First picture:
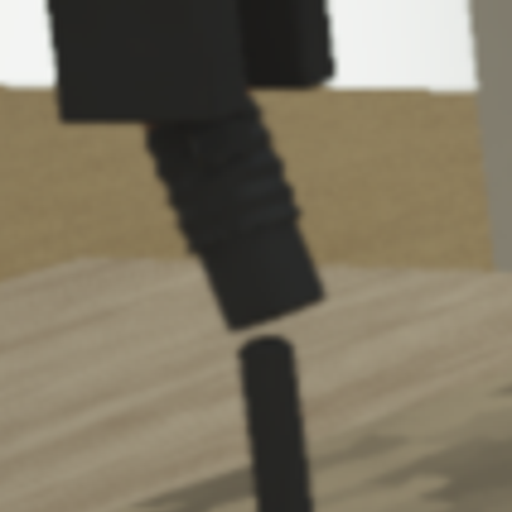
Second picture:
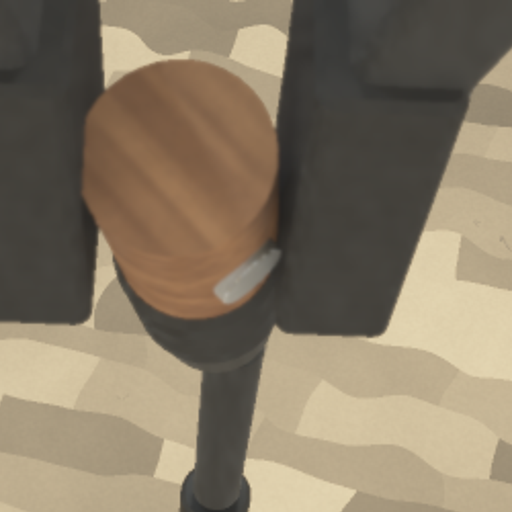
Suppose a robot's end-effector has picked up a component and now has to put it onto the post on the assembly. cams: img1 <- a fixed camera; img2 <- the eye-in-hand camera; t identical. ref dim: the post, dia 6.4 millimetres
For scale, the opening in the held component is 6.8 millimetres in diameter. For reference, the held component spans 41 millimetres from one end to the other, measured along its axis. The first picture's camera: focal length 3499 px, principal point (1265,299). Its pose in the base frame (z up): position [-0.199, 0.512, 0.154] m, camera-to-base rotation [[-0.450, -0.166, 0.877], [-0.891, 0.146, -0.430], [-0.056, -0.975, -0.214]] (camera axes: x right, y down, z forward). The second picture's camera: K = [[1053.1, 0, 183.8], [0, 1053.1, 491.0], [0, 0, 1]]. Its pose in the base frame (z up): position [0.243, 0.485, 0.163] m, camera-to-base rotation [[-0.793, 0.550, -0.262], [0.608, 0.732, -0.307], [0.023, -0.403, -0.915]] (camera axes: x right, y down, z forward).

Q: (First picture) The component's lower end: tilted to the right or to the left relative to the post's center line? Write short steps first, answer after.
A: Lower end at (278,316)
20 mm back along its center line: (214,154)
If it were straight, that would be at (258,145)
The difference has a component of 44.7 px to the left
At about 9.16 px/mm, that's 44.7 / 9.16 = 4.9 mm
Its upper end leans asin(4.9 / 20) = 14° that way, so its lower end points to the right
Answer: Right

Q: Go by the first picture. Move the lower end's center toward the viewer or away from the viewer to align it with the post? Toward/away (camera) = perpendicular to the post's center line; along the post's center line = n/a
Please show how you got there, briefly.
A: The first picture: lower end at (278,316), post at (264,338)
The second picture: lower end at (215,315), post at (235,335)
Let g be the gap along the axis, d the offset away from the first picture's camera, and s the offset to the right in the first picture
s ≈ 1.8 mm
In the first picture it looks 2.4 mm out along the axis: 0.98 g + 0.2 d = 2.4
In the second picture it looks -2.2 mm across the axis (right is positive): -0.82 d - 0.57 s = -2.2
Solving: g = 2.2 mm, d = 1.4 mm
Answer: Toward

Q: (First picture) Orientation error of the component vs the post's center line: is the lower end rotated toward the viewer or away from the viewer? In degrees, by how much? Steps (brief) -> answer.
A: If it were straight, the component would be seen about 79° from end-on
It's seen about 94° from end-on
Its upper end leans 94 - 79 = 15° away from the viewer, so its lower end points toward the viewer
Answer: 15° toward

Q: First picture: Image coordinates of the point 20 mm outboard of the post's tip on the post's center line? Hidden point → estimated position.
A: (243,167)

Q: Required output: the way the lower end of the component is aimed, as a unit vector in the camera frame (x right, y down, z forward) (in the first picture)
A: [0.36, 0.93, 0.03]

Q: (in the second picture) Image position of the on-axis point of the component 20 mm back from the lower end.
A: (201,257)

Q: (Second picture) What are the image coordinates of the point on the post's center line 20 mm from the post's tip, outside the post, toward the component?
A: (251,208)

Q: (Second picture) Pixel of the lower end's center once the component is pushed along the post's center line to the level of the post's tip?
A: (214,326)

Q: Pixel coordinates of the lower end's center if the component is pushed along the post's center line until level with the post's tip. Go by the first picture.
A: (280,334)
